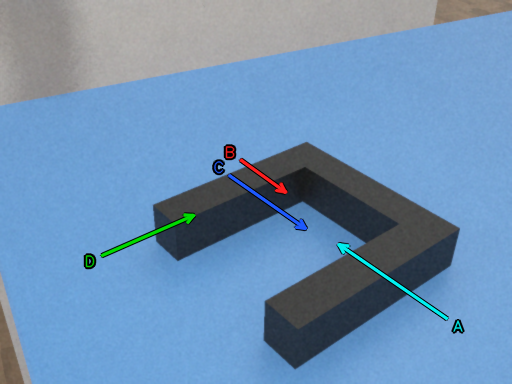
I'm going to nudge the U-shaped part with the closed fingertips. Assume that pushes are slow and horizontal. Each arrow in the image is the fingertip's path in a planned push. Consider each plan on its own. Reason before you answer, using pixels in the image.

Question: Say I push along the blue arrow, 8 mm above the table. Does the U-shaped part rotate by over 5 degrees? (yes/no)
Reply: Center of mass: (316, 227)
Path: (229, 175) to (305, 228)
The line of the push goes through the center of mass.
That leaves almost no lever to turn it.
Answer: no

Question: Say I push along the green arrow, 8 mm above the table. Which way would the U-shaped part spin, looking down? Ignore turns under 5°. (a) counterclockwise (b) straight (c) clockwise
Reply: Center of mass: (316, 227)
Path: (102, 255) to (193, 215)
Looking along the push, its line passes 64 mm left of the center of mass.
Pushing on the left turns it clockwise.
Answer: c
